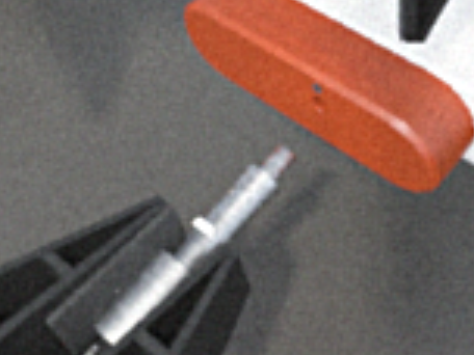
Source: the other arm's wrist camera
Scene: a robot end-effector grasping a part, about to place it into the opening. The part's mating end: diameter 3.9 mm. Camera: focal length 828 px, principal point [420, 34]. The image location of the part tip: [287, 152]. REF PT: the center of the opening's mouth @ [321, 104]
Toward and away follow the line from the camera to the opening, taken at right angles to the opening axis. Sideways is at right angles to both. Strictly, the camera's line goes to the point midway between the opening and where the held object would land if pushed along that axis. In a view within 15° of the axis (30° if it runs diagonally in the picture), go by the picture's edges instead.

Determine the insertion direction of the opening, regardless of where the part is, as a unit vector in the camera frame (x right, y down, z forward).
[0.60, -0.59, 0.55]

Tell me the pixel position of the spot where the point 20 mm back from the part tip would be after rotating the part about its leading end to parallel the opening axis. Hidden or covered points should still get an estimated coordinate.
[205, 232]

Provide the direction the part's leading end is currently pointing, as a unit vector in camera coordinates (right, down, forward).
[0.59, -0.67, 0.46]

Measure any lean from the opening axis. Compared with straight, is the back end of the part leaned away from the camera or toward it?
Away from the camera

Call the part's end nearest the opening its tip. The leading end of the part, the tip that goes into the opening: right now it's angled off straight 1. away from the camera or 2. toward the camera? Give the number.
2

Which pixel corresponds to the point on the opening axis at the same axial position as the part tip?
[283, 141]

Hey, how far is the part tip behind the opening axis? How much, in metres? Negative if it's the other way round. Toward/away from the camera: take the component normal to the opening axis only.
0.0023

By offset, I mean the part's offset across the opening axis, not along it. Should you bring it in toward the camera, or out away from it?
In toward the camera

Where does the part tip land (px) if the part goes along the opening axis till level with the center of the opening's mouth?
[324, 116]

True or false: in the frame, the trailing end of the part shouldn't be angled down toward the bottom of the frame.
True

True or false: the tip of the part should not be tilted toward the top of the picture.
True

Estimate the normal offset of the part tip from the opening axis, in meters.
0.0031
